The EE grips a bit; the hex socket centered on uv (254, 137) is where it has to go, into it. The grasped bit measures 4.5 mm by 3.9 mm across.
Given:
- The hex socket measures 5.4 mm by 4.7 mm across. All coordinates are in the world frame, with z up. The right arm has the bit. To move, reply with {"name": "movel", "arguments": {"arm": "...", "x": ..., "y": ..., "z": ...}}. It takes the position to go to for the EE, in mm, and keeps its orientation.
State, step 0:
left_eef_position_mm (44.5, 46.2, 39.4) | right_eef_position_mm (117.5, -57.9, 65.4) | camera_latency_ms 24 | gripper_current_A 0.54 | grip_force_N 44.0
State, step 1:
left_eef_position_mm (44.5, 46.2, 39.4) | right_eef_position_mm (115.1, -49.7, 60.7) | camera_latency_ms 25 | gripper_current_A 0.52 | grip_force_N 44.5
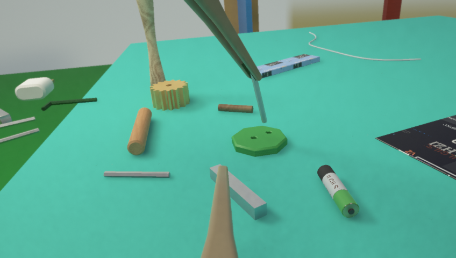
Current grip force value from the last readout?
44.5 N

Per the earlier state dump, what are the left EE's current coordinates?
(44.5, 46.2, 39.4)
